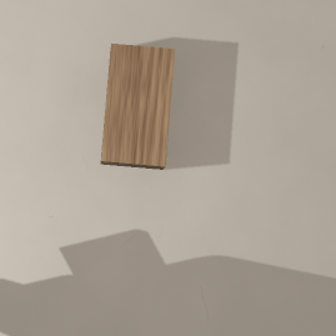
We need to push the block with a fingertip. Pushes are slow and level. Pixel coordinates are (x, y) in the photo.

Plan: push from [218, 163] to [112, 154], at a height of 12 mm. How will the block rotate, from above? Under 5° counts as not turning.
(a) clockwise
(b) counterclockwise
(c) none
a
